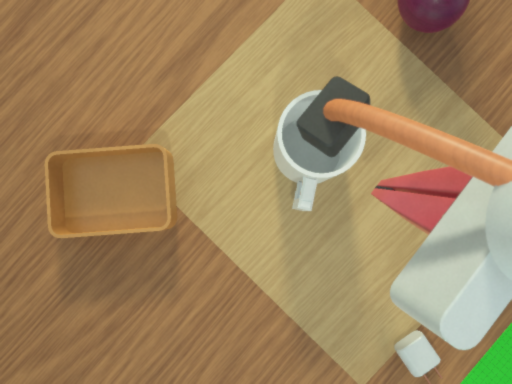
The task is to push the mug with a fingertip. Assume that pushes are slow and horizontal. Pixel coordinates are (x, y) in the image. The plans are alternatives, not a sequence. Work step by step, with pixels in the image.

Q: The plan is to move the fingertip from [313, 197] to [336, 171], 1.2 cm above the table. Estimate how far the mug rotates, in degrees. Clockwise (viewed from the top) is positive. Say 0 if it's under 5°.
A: Center of mass: [312, 150]
Looking along the push, its line passes 3.3 cm right of the center of mass.
Pushing on the right turns it counterclockwise.
Answer: -7

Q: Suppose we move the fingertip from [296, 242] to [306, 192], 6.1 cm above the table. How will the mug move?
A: Center of mass: [312, 150]
Looking along the push, its line passes 0.1 cm right of the center of mass.
That leaves almost no lever to turn it.
Answer: It slides along with almost no turn.
